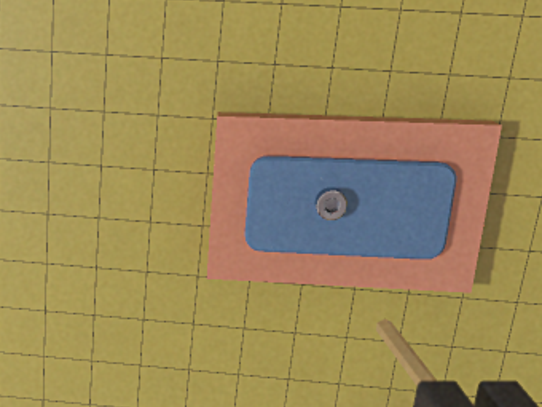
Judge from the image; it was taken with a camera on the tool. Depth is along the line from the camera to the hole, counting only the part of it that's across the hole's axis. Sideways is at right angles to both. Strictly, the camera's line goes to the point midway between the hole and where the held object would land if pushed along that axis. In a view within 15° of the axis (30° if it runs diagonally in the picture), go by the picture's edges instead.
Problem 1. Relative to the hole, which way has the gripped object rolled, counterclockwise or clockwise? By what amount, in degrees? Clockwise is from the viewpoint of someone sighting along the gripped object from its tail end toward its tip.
Hard to tell from this view: probably between 8 deg clockwise and 24 deg counterclockwise. A closer look or another angle would help.
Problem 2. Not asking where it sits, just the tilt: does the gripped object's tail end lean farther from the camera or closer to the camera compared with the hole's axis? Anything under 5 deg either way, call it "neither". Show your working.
Tip at (383, 325)
20 mm back along its center line: (419, 373)
If it were straight, that would be at (402, 366)
The difference has a component of 13.2 px farther from the camera
At about 5.33 px/mm, that's 13.2 / 5.33 = 2.5 mm
Its tail end leans asin(2.5 / 20) = 7° that way, so its tip points closer to the camera
So: farther
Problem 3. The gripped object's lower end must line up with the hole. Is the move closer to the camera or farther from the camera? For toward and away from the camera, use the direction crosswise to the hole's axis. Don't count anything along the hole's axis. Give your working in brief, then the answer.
Tip at (383, 325), hole at (332, 206)
Gap along the axis ≈ 72.5 mm
Pushed straight in, it lands at (339, 231)
Its miss has a component of 25.6 px farther from the camera
Scale that way ≈ 3.65 px/mm
Offset = 25.6 / 3.65 = 7.0 mm
So: closer
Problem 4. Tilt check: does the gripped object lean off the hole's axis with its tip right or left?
left
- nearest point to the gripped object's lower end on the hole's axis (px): (374, 292)
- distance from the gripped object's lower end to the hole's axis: 7.1 mm
